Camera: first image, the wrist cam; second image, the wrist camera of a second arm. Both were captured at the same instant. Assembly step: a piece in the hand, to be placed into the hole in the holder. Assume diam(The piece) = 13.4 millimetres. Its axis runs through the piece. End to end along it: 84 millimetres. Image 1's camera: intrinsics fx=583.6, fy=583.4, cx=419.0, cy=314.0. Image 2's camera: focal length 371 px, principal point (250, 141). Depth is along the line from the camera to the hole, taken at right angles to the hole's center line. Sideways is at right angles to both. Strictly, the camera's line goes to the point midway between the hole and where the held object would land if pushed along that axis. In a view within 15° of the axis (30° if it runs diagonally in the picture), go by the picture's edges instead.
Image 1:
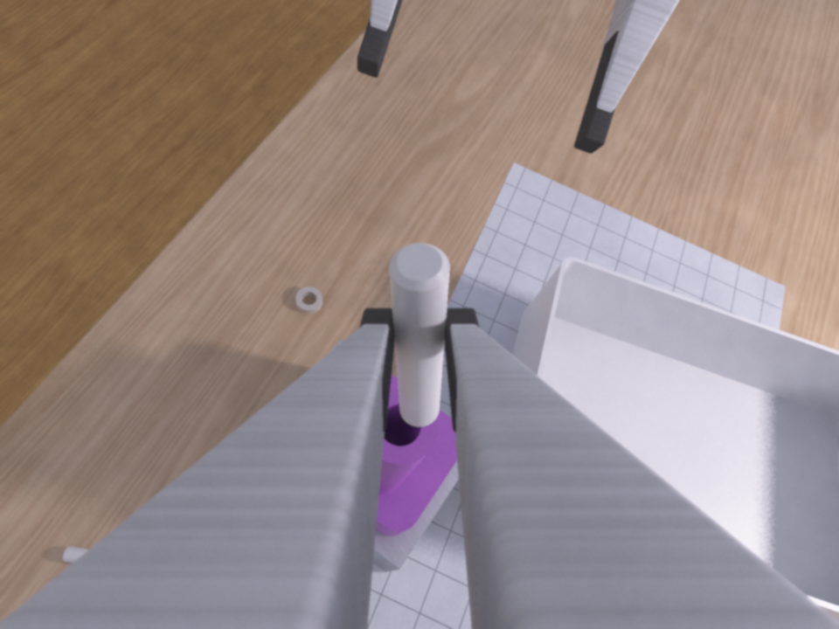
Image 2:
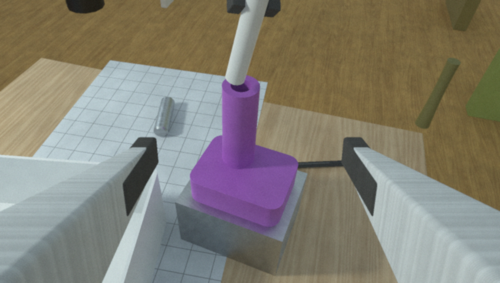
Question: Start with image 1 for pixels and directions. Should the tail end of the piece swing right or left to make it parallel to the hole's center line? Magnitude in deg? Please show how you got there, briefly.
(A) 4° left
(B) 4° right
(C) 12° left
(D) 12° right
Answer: Leading end at (419, 409)
50 mm back along its center line: (419, 337)
If it were straight, that would be at (451, 358)
The difference has a component of 38.2 px left
At about 3.75 px/mm, that's 38.2 / 3.75 = 10.2 mm
Its tail end leans asin(10.2 / 50) = 12° that way, so its leading end points right
Answer: D
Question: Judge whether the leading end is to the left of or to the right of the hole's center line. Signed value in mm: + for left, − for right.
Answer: -3.1
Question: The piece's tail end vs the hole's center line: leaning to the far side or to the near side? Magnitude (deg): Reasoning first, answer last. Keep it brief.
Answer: Leading end at (419, 409)
50 mm back along its center line: (419, 337)
If it were straight, that would be at (451, 358)
The difference has a component of 3.8 px to the far side
At about 3.41 px/mm, that's 3.8 / 3.41 = 1.1 mm
Its tail end leans asin(1.1 / 50) = 1° that way, so its leading end points to the near side
Answer: 1° to the far side
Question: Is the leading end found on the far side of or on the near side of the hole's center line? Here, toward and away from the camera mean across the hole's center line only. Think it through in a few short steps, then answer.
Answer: Image 1: leading end at (419, 409), hole at (400, 424)
Image 2: leading end at (234, 80), hole at (241, 85)
Let g be the gap along the axis, d the offset away from image 1's camera, and s the offset to the right in image 1
s ≈ 3.1 mm
In image 1 it looks 7.6 mm out along the axis: 0.28 g + 0.96 d - 0.03 s = 7.6
In image 2 it looks 3.6 mm out along the axis: 0.8 g - 0.57 d + 0.16 s = 3.6
Solving: g = 7.9 mm, d = 5.7 mm
Answer: far side
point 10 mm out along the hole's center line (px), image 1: (404, 417)
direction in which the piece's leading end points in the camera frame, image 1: [0.00, 0.53, 0.85]
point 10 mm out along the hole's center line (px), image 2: (241, 73)
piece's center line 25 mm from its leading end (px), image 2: (242, 50)
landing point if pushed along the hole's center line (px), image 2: (234, 89)
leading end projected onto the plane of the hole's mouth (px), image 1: (415, 416)
